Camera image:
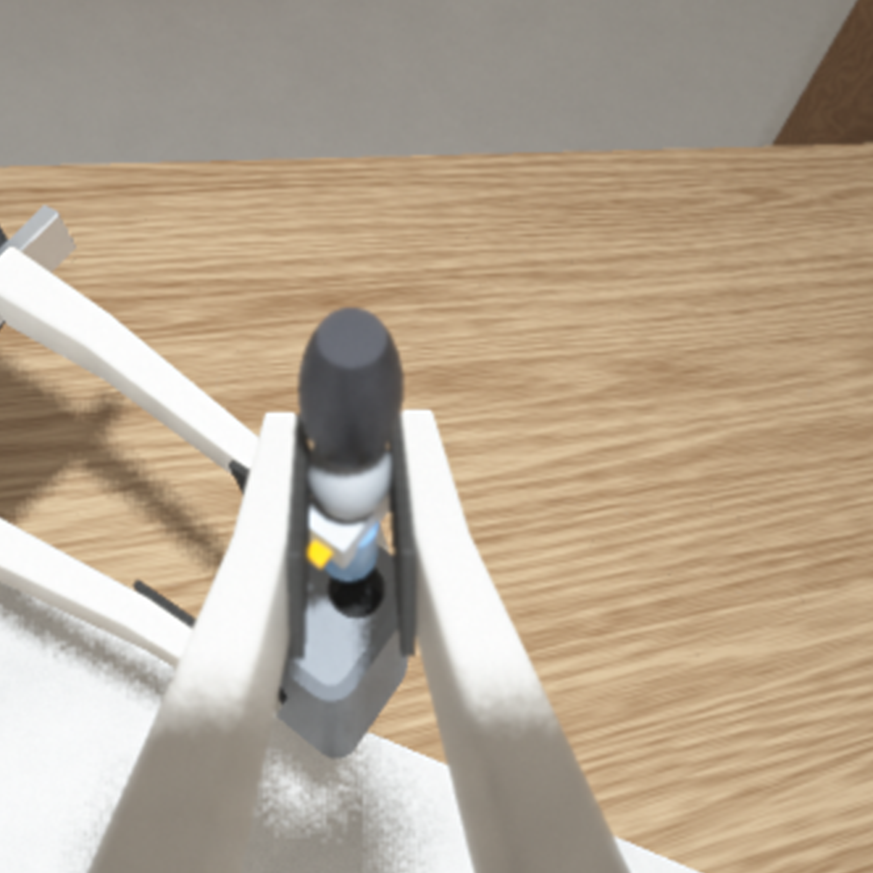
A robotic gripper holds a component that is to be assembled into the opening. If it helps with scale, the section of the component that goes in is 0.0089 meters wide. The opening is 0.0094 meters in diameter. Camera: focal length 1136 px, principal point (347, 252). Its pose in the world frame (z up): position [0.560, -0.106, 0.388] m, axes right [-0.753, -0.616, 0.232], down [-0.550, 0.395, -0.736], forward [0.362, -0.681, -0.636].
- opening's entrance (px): (356, 589)
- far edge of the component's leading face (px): (348, 528)
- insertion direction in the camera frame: [0.01, 0.54, 0.84]
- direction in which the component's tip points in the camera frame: [0.00, 0.58, 0.81]
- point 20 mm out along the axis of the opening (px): (356, 552)
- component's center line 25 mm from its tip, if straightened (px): (346, 495)
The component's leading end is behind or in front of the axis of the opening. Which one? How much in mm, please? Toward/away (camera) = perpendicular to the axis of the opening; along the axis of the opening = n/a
1.7 mm in front
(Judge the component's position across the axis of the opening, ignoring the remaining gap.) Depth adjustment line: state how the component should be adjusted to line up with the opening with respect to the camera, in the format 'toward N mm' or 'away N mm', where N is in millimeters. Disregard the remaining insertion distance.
away 1.7 mm
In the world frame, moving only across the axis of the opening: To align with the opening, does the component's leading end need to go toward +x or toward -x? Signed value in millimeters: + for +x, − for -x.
+0.2
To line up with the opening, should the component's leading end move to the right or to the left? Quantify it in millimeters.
1.3 mm right
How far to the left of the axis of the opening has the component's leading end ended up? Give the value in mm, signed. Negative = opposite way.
+1.3
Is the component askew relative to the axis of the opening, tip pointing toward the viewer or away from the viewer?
toward
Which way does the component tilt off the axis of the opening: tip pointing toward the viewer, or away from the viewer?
toward
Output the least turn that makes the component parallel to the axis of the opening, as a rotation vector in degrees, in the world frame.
[-3, -1, 0]
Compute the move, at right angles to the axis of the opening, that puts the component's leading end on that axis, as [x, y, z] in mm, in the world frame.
[0.2, -2.0, 0.8]
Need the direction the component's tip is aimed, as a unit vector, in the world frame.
[-0.02, -0.32, -0.95]
